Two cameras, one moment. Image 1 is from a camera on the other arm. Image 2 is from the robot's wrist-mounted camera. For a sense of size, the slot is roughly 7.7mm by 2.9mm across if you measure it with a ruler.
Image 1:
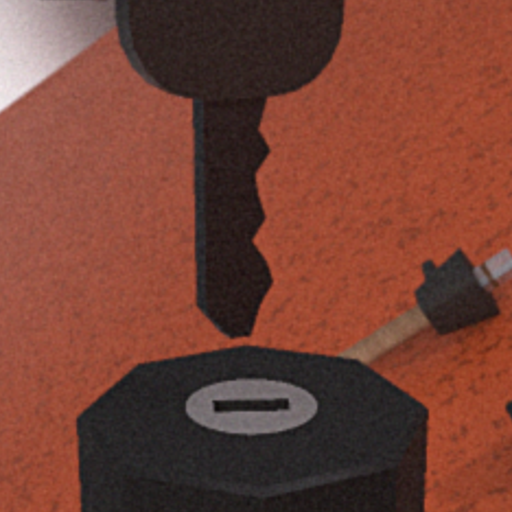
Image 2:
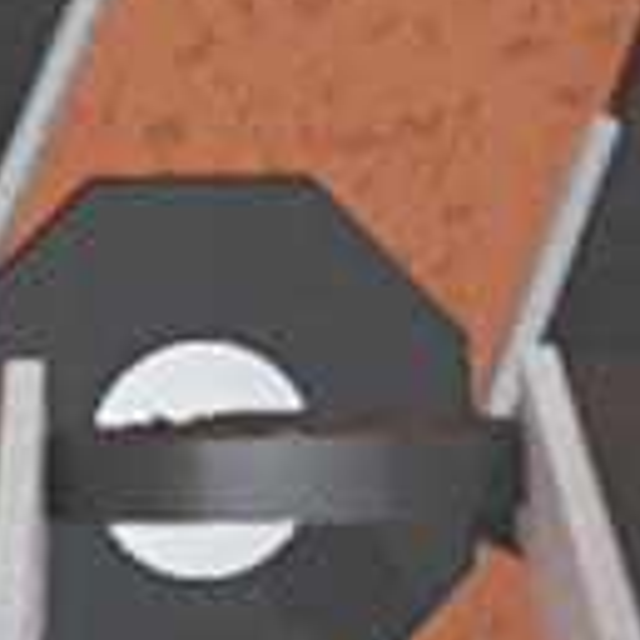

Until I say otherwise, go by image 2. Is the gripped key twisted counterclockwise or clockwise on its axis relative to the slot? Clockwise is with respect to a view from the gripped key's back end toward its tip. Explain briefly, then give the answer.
Across its tip, its midline runs from (233, 430) to (271, 429)
Matched to the slot, that would run from (234, 422) to (270, 437)
So it's rolled about 23° counterclockwise
Final answer: counterclockwise
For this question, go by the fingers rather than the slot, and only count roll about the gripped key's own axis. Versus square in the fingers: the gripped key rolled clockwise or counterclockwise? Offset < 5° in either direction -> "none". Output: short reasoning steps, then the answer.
Across its tip, its midline runs from (233, 430) to (271, 429)
Square in the fingers, that would run from (233, 430) to (271, 429)
So it's rolled about 0°
Final answer: none
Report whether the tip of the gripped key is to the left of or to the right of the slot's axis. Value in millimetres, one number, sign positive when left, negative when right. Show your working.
Tip at (252, 429), slot at (203, 459)
Gap along the axis ≈ 8.5 mm
Pushed straight in, it lands at (242, 432)
Its miss has a component of 38.9 px right
Scale that way ≈ 16.86 px/mm
Offset = 38.9 / 16.86 = 2.3 mm
Final answer: -2.3
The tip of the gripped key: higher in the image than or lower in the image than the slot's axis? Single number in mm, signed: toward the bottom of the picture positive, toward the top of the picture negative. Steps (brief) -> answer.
Tip at (252, 429), slot at (203, 459)
Gap along the axis ≈ 8.5 mm
Pushed straight in, it lands at (242, 432)
Its miss has a component of 26.1 px toward the top of the picture
Scale that way ≈ 17.55 px/mm
Offset = 26.1 / 17.55 = 1.5 mm
Final answer: -1.5
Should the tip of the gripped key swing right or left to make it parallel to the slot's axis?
left
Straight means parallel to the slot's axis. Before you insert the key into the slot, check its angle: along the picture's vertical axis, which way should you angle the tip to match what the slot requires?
Down
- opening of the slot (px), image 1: (251, 405)
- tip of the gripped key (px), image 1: (235, 334)
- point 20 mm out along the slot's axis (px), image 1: (250, 213)
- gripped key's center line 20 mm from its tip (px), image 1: (233, 127)
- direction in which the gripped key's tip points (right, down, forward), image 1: [0.00, 0.97, 0.23]
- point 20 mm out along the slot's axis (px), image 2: (223, 454)
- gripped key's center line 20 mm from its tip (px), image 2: (268, 449)
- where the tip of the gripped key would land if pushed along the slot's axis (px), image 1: (236, 415)
